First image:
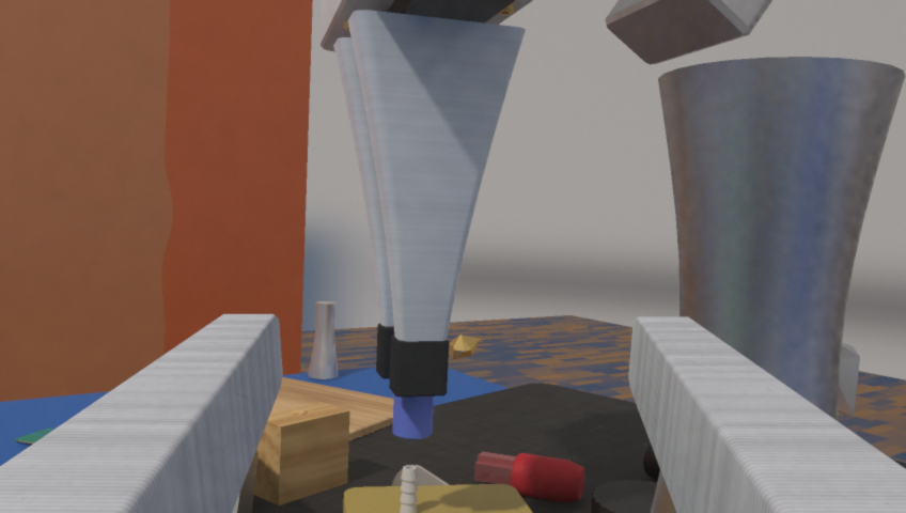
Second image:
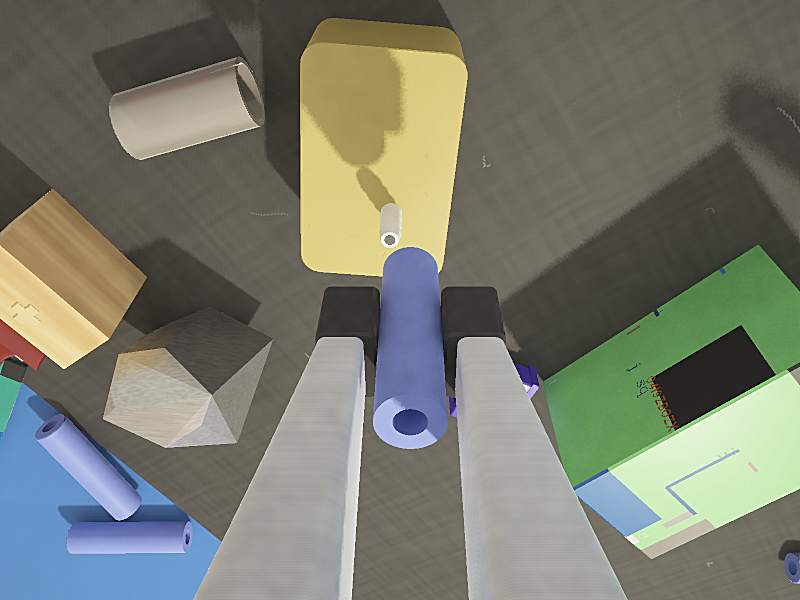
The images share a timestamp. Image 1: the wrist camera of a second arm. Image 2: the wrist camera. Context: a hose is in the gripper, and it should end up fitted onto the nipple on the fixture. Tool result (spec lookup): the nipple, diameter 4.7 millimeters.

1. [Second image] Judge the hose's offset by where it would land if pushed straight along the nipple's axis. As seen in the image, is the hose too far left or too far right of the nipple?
Too far right
